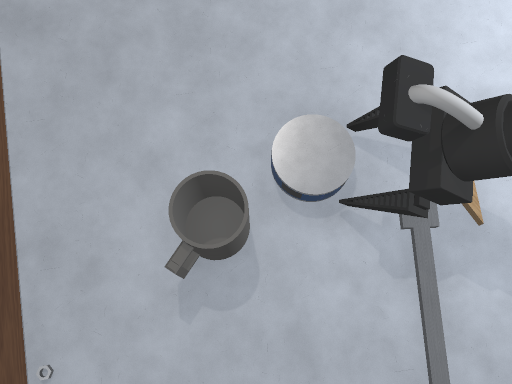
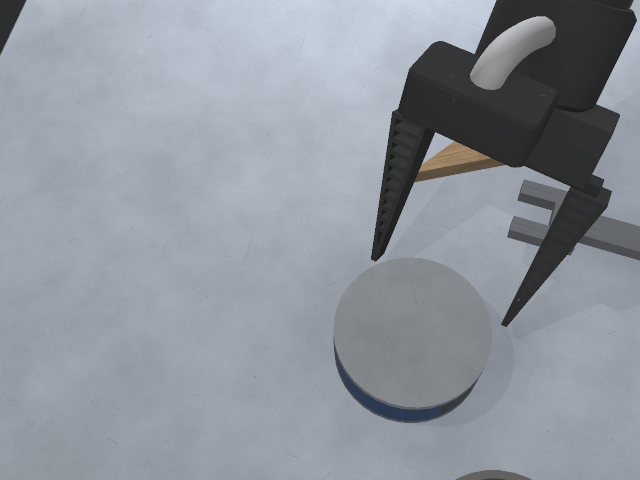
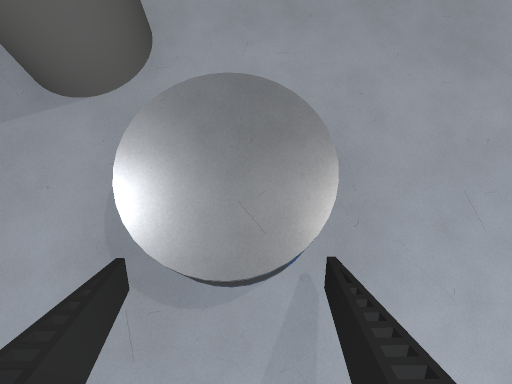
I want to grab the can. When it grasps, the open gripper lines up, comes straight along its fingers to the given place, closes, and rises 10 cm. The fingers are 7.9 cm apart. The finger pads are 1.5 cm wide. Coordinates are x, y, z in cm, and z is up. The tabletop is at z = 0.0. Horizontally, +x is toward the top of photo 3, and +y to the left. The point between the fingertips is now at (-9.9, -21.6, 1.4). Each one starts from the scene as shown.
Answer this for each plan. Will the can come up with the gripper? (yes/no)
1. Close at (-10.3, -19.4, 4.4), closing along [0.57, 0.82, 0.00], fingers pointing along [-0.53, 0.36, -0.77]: no
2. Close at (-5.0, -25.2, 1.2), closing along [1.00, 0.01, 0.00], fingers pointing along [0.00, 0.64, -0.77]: no
